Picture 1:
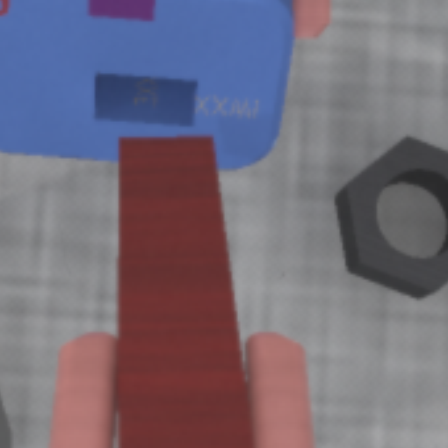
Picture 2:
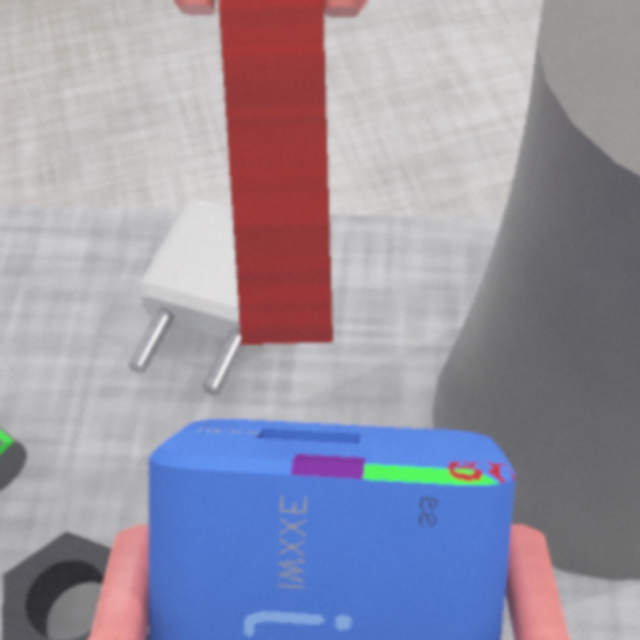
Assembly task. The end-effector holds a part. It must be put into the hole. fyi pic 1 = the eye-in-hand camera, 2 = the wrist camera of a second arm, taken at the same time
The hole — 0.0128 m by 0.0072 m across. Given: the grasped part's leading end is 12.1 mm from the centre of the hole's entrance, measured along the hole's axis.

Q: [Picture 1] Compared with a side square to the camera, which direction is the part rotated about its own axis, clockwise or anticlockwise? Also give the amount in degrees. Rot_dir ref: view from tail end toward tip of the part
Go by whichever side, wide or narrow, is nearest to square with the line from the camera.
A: clockwise, 3°

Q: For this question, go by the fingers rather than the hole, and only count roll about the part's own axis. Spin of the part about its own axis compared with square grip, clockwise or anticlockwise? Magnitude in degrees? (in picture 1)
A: 0°

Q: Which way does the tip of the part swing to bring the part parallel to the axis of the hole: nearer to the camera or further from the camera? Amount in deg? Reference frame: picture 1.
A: nearer, 9°

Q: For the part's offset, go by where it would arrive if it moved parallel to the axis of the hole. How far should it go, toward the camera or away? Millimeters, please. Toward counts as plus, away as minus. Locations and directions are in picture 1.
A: -0.6 mm

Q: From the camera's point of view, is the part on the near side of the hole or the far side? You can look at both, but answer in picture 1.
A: The near side.

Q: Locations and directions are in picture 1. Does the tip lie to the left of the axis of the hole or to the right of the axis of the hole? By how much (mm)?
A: right, 3.1 mm

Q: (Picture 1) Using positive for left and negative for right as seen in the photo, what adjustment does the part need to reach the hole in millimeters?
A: +3.1 mm

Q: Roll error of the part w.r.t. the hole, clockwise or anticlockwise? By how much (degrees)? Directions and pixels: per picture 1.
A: anticlockwise, 4°

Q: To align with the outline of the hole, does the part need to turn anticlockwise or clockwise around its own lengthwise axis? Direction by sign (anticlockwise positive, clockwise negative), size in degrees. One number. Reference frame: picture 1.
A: -4

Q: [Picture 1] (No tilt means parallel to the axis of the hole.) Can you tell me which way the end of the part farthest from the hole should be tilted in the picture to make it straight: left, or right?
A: Left

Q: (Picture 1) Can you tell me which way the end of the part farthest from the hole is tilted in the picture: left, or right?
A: Right
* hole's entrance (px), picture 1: (145, 100)
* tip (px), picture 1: (165, 157)
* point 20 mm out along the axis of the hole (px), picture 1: (136, 202)
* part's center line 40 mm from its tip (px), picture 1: (179, 371)
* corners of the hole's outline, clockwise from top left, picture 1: (95, 72), (197, 80), (193, 126), (94, 119)
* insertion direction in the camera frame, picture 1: [0.03, -0.67, 0.74]
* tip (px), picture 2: (287, 338)
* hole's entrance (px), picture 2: (309, 435)
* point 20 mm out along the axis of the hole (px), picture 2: (315, 274)
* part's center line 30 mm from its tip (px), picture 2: (275, 73)
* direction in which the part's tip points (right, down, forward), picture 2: [0.03, 0.93, 0.36]
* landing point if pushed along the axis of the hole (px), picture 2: (284, 435)
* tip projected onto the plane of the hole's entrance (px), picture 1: (169, 98)

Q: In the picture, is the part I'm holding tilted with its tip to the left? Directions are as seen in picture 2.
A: No
